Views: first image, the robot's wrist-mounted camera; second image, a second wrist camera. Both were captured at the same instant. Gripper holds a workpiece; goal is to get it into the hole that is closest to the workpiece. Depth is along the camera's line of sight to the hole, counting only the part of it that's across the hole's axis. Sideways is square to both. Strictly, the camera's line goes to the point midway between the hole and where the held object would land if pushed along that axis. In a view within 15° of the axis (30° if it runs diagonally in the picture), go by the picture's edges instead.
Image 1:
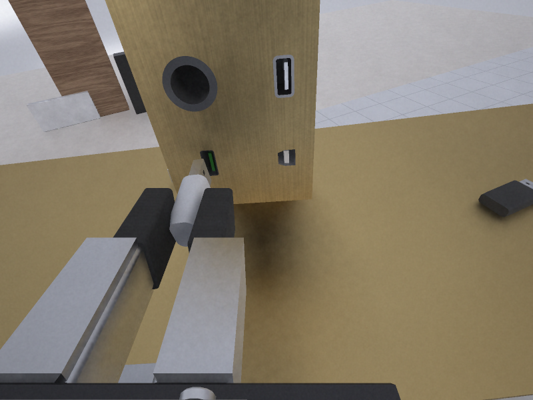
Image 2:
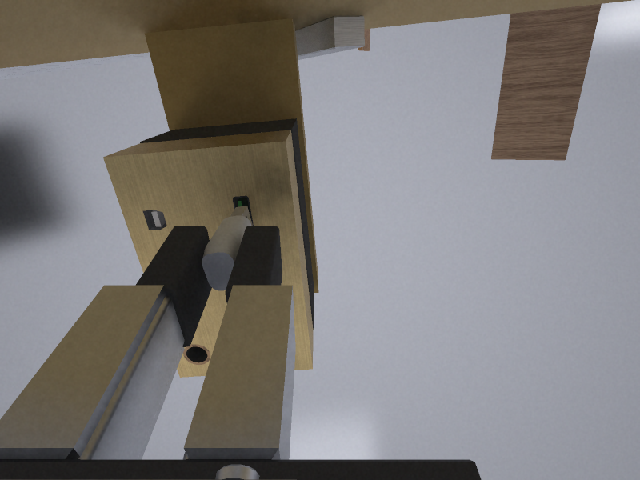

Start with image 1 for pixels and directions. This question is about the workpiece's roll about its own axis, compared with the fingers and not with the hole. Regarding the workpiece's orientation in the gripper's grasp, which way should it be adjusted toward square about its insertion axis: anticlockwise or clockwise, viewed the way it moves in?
Clockwise
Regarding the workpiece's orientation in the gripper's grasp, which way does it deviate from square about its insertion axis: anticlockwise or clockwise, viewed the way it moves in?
Anticlockwise
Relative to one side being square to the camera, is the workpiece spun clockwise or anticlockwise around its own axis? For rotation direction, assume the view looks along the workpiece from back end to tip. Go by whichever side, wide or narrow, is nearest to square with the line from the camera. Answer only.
Anticlockwise
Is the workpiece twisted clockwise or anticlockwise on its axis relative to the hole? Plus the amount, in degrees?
Anticlockwise, 5 degrees
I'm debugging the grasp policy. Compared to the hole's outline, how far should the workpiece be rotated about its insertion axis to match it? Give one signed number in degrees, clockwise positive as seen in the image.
5°
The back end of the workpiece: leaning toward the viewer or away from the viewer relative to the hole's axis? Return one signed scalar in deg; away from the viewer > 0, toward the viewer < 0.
0
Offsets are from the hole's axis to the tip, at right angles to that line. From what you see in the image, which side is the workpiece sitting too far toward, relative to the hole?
The left
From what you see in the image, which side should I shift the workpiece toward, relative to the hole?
The right
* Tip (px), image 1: (202,170)
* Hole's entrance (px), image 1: (209,163)
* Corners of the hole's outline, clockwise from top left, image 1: (200,151), (212,151), (217,174), (207,175)
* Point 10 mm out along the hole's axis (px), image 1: (206,176)
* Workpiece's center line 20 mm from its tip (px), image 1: (194,201)
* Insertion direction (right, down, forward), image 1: [0.00, -0.67, 0.74]
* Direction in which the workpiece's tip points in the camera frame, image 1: [0.00, -0.67, 0.74]
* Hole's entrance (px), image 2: (243,213)
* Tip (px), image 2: (245,221)
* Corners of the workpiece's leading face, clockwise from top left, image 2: (235,207), (247,205), (255,234), (243,236)
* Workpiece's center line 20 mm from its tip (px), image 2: (234,244)
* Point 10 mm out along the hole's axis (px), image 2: (238,222)
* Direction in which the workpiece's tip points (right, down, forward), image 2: [0.00, -0.43, 0.90]
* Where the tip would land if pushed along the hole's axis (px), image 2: (248,215)
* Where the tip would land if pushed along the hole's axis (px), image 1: (205,162)
